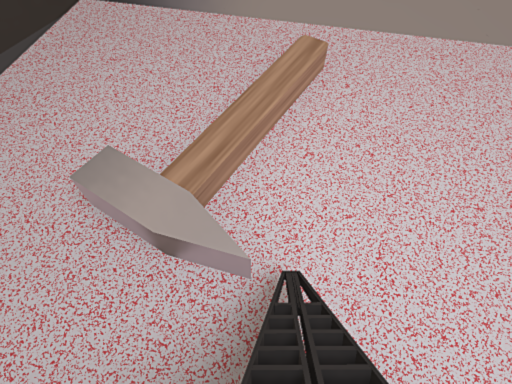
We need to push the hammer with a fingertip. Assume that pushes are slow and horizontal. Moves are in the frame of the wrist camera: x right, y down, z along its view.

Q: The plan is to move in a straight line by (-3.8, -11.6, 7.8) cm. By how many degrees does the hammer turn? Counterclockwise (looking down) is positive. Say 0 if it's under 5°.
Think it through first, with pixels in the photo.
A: The push goes from (290, 274) to (229, 95).
In the photo, it goes mostly up.
The center of mass is at (166, 196).
The push's line passes right of the center of mass.
Pushing up, right of the center of mass, turns it counterclockwise.
Answer: 22
